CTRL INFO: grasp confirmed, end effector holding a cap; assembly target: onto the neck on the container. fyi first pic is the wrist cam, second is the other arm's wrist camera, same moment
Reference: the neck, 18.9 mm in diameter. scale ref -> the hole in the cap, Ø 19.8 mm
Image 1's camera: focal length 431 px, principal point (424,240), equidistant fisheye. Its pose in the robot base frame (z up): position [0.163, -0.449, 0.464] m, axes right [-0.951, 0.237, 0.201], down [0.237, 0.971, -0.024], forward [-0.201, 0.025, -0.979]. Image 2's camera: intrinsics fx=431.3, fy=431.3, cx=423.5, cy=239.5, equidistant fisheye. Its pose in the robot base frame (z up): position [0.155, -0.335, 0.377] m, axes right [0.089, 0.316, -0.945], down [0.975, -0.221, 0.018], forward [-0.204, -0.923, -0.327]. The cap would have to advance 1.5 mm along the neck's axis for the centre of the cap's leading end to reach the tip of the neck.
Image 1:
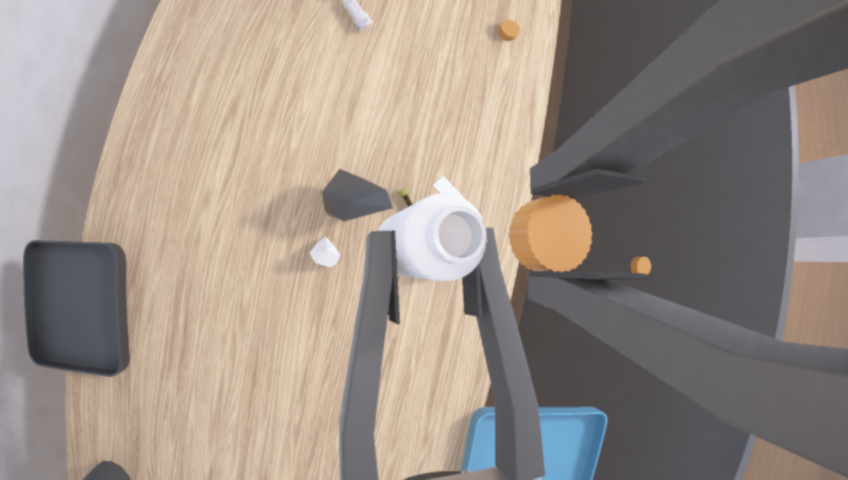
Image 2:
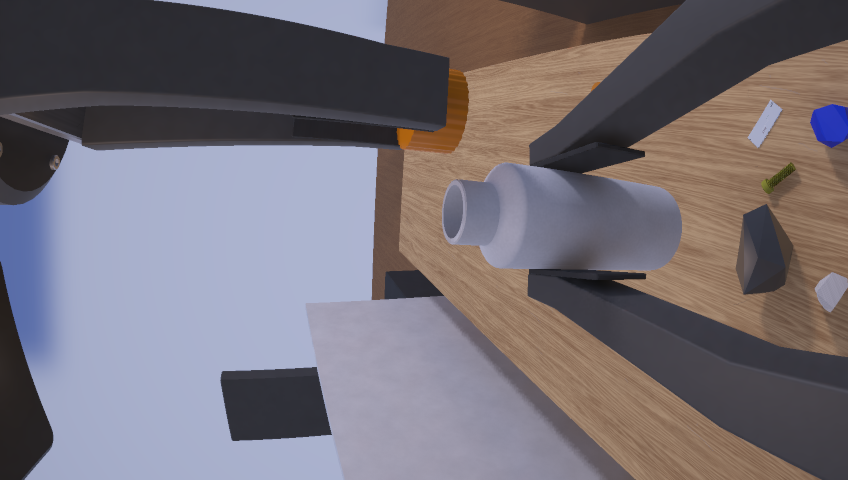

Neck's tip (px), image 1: (460,234)
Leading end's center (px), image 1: (540,235)
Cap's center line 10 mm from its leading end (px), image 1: (555,233)
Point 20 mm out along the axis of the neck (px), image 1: (484,230)
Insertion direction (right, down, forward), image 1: [-0.26, 0.05, 0.96]
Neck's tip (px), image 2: (452,211)
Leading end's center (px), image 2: (452,112)
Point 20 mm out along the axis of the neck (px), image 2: (384,206)
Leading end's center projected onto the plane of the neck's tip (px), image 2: (456,112)
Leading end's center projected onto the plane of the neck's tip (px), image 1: (538,236)
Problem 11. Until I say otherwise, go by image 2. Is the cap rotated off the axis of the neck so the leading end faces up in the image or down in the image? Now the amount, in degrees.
1° up
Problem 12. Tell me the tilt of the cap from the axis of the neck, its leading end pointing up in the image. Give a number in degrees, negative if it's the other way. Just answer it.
1
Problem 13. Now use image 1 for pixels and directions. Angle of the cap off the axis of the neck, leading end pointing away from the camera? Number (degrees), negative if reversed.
0
